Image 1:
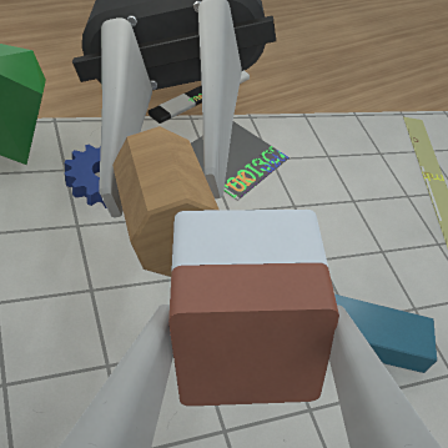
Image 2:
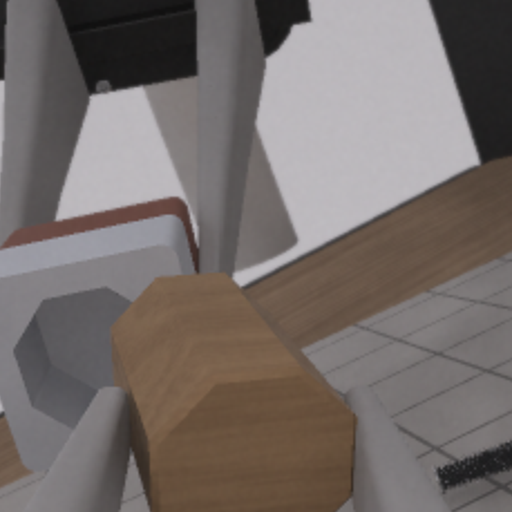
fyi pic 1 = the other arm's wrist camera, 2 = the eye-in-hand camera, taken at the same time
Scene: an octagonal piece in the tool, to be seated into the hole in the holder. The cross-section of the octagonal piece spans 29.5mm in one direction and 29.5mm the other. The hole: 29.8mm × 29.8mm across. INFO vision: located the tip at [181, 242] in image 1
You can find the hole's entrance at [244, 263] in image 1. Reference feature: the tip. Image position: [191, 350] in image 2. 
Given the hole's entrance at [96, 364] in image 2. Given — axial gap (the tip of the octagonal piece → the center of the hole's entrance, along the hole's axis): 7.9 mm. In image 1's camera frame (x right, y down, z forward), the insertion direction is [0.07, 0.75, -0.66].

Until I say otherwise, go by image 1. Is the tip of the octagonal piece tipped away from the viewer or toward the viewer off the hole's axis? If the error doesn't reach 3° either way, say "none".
none

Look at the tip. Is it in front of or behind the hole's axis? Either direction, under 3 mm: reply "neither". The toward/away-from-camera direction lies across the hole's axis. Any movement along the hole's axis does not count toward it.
neither

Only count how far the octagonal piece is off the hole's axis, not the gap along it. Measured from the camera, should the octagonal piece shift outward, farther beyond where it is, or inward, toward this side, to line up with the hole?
Outward
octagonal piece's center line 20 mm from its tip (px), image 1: [169, 207]
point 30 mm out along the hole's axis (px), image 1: [240, 205]
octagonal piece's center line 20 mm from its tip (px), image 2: [214, 392]
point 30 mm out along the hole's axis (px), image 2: [71, 435]
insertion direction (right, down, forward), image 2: [-0.01, -0.42, 0.91]
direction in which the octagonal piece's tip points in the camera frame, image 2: [-0.24, -0.39, 0.89]
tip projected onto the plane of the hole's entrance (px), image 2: [193, 335]
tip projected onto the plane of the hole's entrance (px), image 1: [180, 259]
